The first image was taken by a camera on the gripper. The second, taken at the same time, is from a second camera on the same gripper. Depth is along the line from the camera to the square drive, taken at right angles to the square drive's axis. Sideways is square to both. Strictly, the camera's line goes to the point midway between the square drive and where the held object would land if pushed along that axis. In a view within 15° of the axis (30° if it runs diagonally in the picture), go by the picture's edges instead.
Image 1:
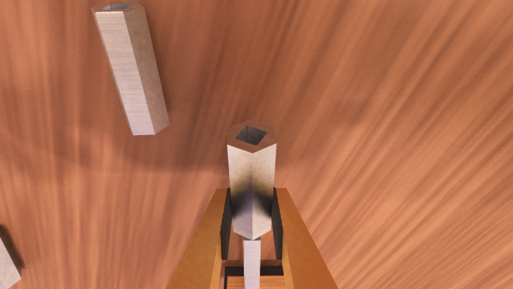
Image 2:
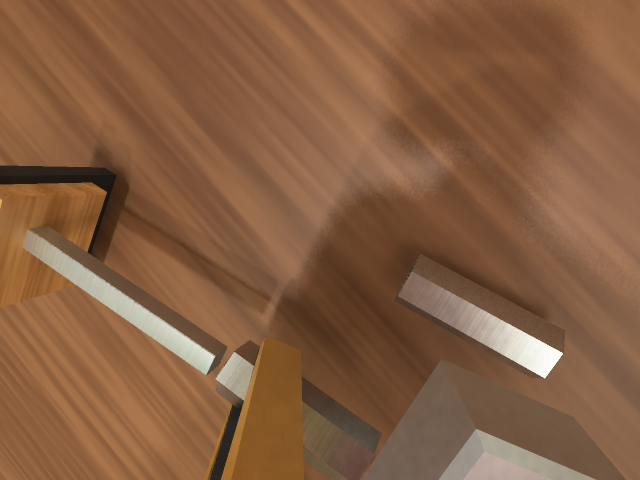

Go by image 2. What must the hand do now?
Tilt the grasped hex adapter's rear end 2 deg toward the top of the picture and 3 deg further from the camera, pivoting on its leading end. Turn it 28 deg anticlockwise, as seen from its rear end. Move the grasped hex adapter 1.3 mm toward the bottom of the picture and 1.6 mm nearer to the camera. Then push it straight on.
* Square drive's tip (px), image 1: [251, 233]
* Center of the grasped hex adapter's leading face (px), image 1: [251, 222]
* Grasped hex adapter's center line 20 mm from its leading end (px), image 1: [251, 184]
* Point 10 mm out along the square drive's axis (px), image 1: [251, 214]
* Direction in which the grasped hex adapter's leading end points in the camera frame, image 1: [0.00, 0.76, 0.65]
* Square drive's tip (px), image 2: [217, 360]
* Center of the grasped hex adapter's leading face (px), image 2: [232, 364]
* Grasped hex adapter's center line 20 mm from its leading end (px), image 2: [295, 411]
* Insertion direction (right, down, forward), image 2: [-0.85, -0.49, 0.19]
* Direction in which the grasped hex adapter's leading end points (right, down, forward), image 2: [-0.83, -0.50, 0.25]
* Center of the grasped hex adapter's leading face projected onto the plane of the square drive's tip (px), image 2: [221, 357]
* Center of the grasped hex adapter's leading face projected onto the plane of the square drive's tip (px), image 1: [251, 228]
